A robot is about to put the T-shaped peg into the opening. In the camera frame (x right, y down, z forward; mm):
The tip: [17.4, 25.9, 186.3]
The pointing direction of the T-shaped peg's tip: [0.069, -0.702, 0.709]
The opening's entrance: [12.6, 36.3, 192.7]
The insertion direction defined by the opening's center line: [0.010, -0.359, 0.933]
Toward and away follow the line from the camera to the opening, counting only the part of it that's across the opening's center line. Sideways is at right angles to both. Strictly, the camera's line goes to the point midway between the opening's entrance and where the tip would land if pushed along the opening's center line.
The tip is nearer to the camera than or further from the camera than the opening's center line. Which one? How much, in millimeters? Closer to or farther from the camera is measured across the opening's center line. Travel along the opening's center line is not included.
11.3 mm nearer
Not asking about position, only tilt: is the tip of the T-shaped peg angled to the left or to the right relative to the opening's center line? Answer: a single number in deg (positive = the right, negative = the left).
7
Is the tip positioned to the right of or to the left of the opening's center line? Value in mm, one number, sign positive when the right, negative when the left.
6.4
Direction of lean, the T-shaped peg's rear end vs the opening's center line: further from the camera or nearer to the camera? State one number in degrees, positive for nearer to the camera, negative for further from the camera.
-23
